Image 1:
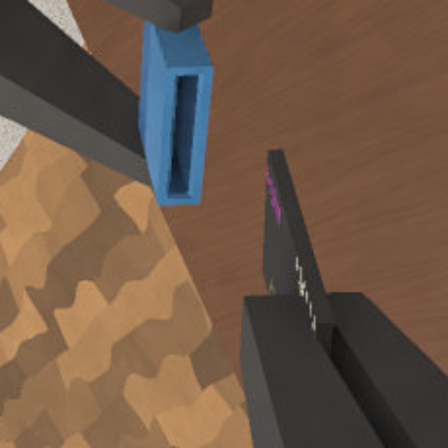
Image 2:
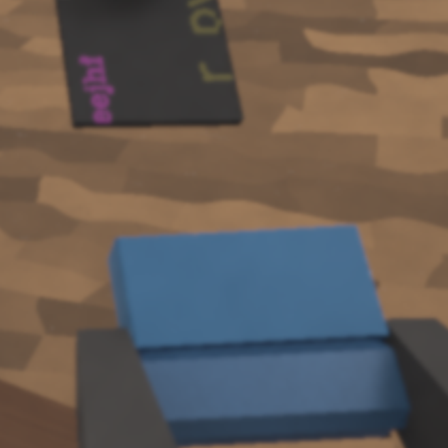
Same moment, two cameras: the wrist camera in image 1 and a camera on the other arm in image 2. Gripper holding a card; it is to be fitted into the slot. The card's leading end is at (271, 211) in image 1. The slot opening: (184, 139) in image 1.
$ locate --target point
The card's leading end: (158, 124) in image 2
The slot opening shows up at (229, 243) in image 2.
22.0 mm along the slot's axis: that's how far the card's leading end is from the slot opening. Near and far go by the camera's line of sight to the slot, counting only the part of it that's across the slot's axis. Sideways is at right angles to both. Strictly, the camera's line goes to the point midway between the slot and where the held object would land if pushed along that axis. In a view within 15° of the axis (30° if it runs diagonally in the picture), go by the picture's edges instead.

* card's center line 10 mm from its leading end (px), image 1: (284, 259)
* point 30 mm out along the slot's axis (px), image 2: (182, 42)
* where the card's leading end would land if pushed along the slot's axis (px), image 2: (188, 271)
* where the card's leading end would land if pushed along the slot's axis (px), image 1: (238, 121)
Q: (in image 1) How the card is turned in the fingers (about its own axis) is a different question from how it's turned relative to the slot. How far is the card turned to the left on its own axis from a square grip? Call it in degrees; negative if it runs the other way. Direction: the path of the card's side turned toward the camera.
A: 4.4
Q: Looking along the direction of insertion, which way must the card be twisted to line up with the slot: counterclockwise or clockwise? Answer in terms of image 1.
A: clockwise
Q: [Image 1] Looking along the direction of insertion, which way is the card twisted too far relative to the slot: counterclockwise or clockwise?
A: counterclockwise
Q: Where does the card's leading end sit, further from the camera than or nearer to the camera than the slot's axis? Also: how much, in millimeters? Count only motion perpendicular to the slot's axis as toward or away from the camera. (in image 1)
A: 0 mm
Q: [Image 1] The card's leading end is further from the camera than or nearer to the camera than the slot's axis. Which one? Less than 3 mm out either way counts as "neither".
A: neither
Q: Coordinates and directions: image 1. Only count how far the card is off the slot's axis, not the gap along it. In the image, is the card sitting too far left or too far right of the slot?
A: Right
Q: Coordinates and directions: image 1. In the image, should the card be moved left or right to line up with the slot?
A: Left
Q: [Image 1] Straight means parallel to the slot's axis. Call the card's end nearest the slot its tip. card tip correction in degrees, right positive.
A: -3.9
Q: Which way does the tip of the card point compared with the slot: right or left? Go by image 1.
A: Right
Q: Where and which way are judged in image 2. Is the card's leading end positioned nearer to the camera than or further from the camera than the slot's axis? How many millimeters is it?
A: 7 mm further
